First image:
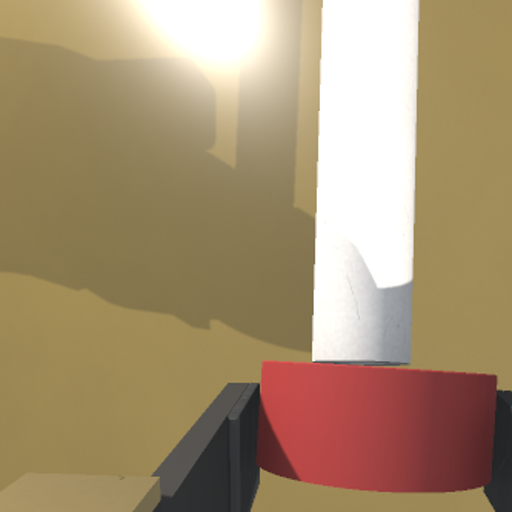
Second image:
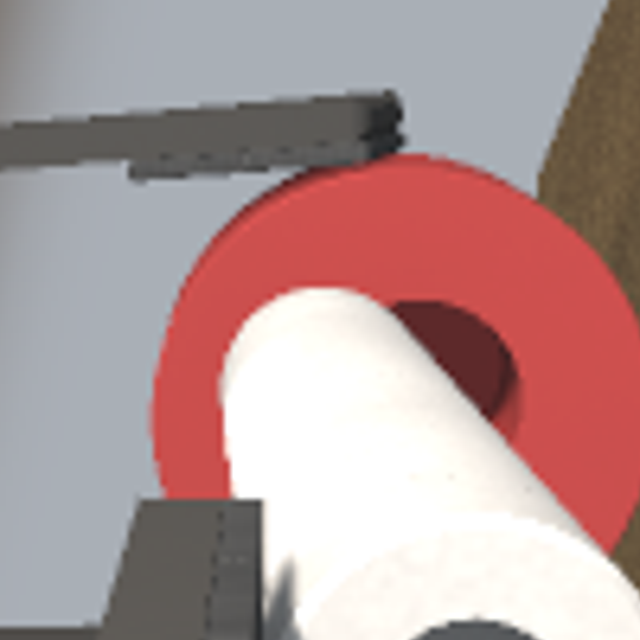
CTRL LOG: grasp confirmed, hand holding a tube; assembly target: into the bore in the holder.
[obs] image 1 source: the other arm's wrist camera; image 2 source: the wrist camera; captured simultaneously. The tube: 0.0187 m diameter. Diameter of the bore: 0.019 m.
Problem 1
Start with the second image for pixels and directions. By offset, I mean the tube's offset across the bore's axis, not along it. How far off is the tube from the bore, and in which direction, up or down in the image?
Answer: 1.3 mm up
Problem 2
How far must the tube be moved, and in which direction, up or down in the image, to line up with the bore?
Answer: 1.3 mm down
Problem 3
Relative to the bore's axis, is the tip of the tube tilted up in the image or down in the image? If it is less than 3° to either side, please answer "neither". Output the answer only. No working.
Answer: neither
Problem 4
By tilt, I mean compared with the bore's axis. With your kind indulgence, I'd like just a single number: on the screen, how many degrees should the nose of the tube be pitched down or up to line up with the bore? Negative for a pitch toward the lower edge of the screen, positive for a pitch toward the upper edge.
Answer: +2°
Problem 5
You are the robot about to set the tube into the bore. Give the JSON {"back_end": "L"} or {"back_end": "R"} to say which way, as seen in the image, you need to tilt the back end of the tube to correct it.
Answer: {"back_end": "L"}
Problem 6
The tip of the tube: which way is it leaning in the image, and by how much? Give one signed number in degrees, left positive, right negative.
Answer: 2°
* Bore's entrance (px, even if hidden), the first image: [369, 367]
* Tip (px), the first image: [361, 363]
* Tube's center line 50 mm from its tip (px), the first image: [367, 105]
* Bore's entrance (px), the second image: [419, 401]
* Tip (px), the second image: [322, 389]
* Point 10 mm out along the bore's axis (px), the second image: [426, 421]
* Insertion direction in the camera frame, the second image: [0.02, -0.20, 0.98]
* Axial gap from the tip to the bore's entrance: 0.6 mm
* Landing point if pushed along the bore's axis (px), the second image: [322, 387]
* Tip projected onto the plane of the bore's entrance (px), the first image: [360, 366]
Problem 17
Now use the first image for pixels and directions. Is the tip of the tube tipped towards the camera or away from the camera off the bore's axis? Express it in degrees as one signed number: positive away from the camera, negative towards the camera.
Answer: -2
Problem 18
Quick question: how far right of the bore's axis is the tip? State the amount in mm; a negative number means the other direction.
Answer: -1.6
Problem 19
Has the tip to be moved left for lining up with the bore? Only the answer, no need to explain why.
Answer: No
